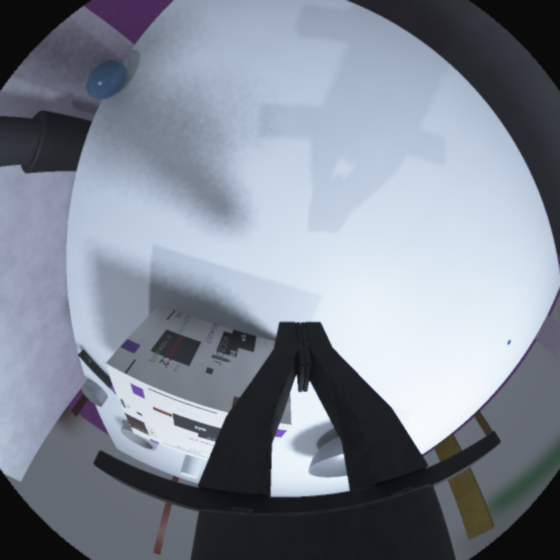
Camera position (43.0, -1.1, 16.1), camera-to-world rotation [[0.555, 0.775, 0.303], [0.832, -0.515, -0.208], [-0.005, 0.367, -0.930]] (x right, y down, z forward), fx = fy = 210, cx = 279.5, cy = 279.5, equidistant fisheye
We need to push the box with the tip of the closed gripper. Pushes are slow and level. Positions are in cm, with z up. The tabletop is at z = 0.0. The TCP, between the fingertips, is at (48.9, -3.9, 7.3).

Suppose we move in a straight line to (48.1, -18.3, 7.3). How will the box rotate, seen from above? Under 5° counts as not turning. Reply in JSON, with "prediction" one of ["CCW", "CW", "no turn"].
{"prediction": "CCW"}

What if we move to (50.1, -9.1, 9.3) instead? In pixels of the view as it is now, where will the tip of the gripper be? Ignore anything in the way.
(232, 406)

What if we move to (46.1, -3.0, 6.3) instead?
(283, 277)

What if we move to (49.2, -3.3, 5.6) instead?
(308, 315)

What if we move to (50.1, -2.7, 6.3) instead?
(325, 328)

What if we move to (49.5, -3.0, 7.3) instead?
(319, 334)

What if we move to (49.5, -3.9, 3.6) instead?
(299, 308)

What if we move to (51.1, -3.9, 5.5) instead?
(314, 340)

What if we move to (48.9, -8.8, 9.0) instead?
(222, 391)
